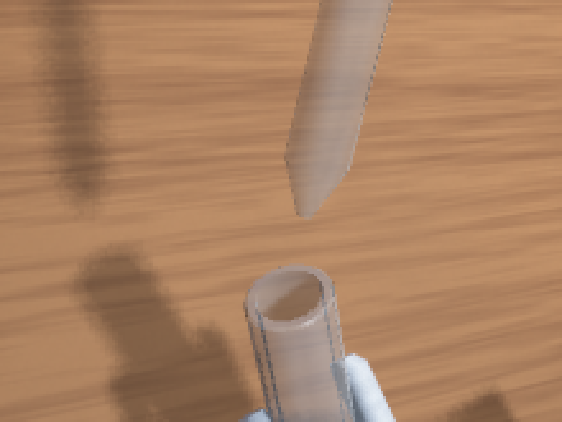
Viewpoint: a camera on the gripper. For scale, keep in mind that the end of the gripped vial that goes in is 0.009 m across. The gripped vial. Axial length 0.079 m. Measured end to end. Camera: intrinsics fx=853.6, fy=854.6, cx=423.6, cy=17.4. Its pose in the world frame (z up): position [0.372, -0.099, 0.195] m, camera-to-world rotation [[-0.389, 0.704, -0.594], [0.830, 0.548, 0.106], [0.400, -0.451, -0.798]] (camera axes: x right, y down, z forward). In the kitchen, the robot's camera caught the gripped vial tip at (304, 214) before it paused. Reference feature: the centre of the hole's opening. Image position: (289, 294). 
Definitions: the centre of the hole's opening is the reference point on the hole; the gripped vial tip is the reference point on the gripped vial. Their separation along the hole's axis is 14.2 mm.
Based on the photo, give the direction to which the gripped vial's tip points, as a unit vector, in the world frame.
[0.62, 0.33, -0.71]

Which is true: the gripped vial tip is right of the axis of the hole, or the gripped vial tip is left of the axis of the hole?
right

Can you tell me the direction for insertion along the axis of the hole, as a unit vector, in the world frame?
[0.33, 0.59, -0.73]

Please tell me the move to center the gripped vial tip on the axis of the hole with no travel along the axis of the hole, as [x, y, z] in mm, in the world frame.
[2.1, -3.1, -1.6]

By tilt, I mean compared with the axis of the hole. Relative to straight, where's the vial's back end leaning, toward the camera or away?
It's leaning away from the camera.
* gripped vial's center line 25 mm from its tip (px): (345, 45)
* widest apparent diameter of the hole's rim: 70 px
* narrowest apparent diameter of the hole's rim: 48 px
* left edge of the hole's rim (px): (255, 303)
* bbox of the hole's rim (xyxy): [255, 270, 322, 320]
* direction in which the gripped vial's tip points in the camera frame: [-0.25, 0.94, 0.24]
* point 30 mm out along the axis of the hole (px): (256, 122)
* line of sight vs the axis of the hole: 47°
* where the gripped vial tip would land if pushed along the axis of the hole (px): (317, 290)
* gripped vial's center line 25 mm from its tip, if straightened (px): (277, 56)
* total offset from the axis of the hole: 4.1 mm
